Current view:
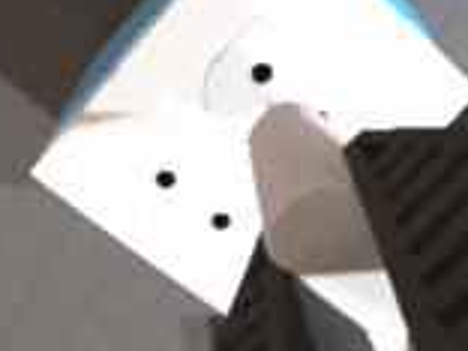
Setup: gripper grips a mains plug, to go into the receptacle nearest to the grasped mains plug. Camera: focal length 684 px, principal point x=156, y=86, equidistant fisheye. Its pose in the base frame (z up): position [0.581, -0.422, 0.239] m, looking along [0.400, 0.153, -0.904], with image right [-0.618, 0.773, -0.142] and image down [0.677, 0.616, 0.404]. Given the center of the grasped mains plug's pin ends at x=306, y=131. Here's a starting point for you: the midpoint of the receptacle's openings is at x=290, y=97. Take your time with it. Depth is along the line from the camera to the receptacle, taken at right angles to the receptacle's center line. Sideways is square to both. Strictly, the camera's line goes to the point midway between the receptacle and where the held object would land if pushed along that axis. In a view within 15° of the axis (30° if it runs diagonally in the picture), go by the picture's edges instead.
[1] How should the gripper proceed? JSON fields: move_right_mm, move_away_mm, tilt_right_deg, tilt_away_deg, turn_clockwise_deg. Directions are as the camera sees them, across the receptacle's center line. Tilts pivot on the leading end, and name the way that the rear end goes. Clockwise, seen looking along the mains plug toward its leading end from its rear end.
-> {"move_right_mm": -0.2, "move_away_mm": 0.0, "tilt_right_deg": 0, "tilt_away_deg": 0, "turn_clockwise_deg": 0}
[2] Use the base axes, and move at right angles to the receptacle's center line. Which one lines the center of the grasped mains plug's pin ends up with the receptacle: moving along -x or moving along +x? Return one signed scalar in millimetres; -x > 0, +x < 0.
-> -0.2
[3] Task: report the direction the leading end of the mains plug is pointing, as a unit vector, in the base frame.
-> [0.15, 0.00, -0.99]
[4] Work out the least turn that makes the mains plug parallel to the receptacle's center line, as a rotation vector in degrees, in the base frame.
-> [0, 0, 0]
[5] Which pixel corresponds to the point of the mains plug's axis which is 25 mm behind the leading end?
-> x=327, y=181
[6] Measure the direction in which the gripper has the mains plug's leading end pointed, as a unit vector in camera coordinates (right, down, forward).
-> [0.05, -0.30, 0.95]
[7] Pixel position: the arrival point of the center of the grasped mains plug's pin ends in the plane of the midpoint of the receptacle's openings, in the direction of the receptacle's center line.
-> x=291, y=96
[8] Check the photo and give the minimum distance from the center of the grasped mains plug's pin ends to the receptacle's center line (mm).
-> 0.2 mm
